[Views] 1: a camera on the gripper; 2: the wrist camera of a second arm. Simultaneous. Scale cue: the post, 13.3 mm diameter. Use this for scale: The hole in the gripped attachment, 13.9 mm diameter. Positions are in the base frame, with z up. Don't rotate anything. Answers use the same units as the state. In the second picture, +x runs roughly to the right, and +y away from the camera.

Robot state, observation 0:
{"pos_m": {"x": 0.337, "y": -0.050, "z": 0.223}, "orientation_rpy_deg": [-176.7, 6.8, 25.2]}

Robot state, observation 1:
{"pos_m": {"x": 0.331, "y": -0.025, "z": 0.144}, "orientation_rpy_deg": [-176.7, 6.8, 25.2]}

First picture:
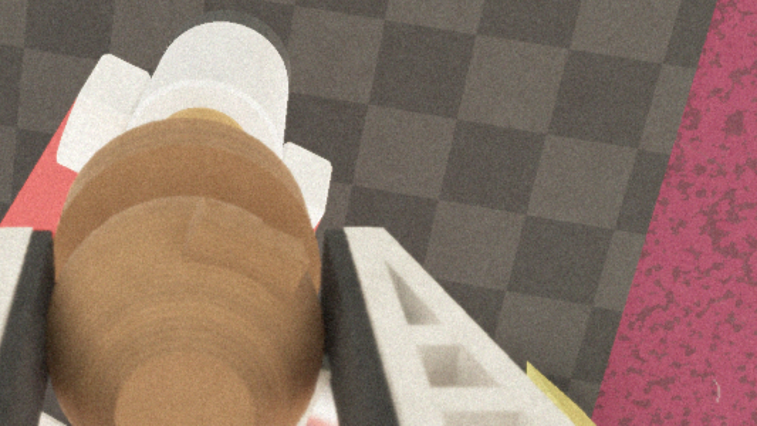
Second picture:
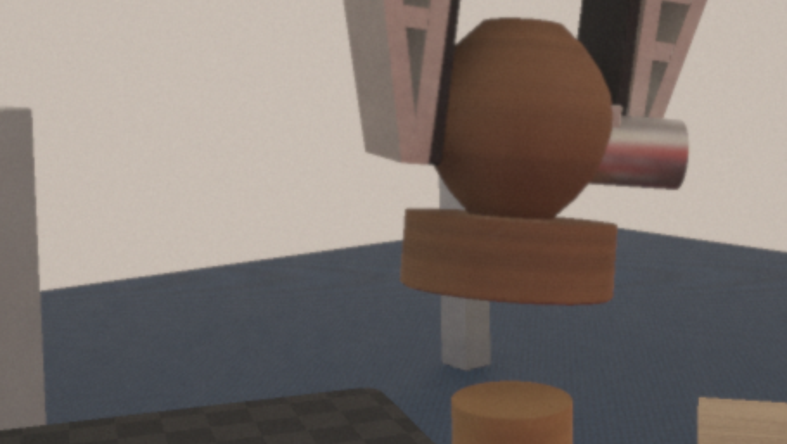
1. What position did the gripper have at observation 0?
{"x": 0.337, "y": -0.050, "z": 0.223}
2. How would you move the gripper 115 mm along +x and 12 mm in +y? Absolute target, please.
{"x": 0.446, "y": -0.013, "z": 0.144}
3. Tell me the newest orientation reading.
[-176.7, 6.8, 25.2]
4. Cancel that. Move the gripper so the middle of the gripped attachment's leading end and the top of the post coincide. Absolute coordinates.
{"x": 0.331, "y": -0.029, "z": 0.133}
